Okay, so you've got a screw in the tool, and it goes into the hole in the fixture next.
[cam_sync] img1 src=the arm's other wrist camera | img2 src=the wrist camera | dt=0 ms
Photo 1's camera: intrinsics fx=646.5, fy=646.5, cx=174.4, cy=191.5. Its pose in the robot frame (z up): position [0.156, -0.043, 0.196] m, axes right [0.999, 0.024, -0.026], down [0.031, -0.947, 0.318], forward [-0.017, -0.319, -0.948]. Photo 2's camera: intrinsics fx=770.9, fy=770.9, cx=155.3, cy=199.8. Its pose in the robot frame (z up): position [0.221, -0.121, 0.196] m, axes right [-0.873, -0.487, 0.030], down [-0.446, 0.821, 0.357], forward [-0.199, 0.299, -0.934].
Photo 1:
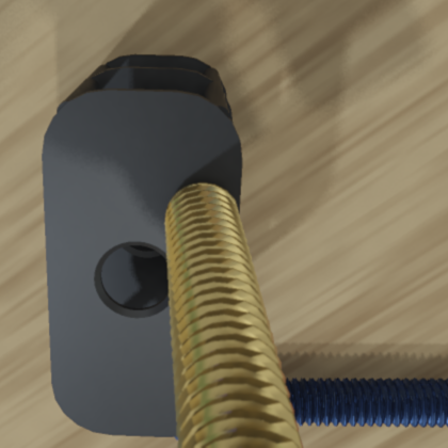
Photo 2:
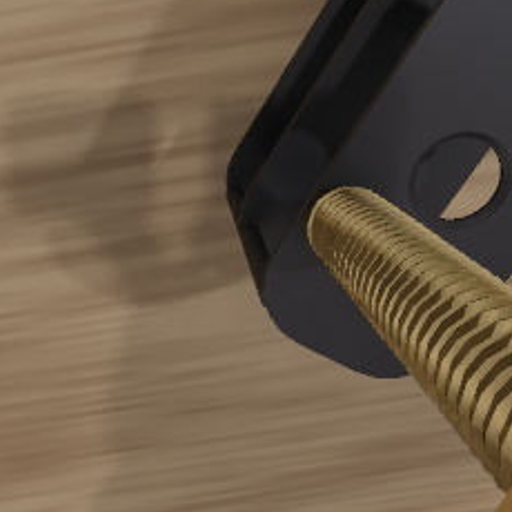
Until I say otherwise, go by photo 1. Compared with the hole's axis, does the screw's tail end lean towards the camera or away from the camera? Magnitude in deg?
away, 7°

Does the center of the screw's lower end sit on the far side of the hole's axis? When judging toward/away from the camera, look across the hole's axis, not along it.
no
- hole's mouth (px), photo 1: (136, 280)
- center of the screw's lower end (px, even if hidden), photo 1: (201, 214)
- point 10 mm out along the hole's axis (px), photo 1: (132, 301)
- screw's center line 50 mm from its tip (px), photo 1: (227, 372)
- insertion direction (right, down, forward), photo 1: [0.03, -0.32, 0.95]
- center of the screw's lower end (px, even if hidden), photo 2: (348, 225)
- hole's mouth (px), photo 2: (460, 182)
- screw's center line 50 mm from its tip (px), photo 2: (459, 331)
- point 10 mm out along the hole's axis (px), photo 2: (484, 201)
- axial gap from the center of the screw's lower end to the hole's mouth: 1.1 mm
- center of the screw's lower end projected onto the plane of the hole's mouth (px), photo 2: (346, 223)
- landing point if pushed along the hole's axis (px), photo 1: (201, 212)

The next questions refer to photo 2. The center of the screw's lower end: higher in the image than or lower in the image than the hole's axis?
lower

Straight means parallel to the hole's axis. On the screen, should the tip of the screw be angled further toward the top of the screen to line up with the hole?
Yes

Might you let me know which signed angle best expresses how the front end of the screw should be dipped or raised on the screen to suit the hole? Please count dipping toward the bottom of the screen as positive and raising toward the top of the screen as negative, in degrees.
-8°
